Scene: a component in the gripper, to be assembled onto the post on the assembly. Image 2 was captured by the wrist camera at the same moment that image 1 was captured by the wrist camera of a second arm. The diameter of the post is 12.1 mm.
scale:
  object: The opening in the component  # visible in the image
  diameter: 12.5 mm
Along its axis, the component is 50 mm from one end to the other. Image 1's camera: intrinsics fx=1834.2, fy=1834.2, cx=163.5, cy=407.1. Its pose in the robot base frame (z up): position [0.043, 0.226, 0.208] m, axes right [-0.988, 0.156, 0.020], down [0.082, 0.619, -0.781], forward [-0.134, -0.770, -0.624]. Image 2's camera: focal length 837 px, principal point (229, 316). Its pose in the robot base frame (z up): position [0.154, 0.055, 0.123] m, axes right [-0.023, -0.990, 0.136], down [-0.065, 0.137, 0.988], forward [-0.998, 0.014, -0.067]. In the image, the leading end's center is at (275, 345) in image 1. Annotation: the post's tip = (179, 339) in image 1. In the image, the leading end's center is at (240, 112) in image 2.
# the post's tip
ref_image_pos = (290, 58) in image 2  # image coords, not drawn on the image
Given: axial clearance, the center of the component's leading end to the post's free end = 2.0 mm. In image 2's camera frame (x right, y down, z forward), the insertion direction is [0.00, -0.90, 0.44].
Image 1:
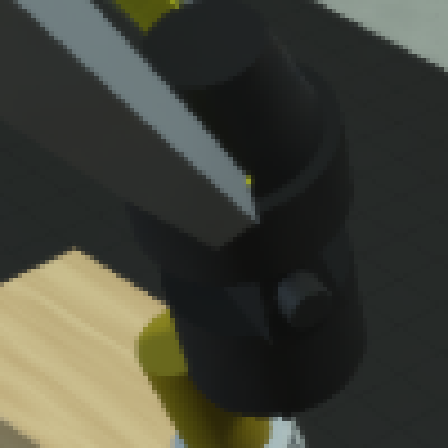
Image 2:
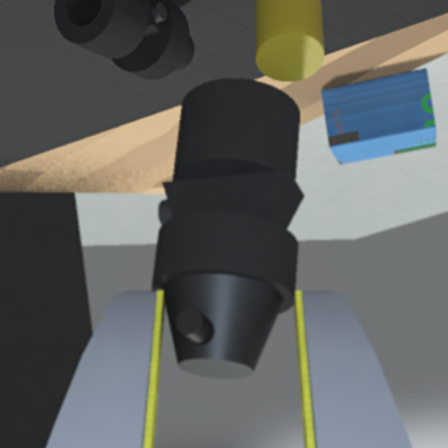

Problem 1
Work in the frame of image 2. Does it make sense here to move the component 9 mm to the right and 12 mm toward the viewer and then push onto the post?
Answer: Not yet. Swing the component's tail end 5.6 degrees to the right and 7.8 degrees toward the viewer, pivoting on its leading end. Then make that move, and push it straight on.
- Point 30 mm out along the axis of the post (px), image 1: (93, 174)
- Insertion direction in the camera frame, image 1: [0.34, 0.61, 0.71]
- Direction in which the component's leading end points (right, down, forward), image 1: [0.19, 0.59, 0.79]
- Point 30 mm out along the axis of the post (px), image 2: (296, 200)
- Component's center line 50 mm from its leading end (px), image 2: (215, 368)
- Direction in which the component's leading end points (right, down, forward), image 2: [0.09, -0.95, 0.31]
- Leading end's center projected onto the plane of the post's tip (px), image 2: (240, 103)
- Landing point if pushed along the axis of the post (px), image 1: (280, 355)

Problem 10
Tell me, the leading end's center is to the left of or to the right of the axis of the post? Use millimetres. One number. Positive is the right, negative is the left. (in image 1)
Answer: 10

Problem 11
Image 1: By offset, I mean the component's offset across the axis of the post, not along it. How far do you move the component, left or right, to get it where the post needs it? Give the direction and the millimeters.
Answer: 10 mm left
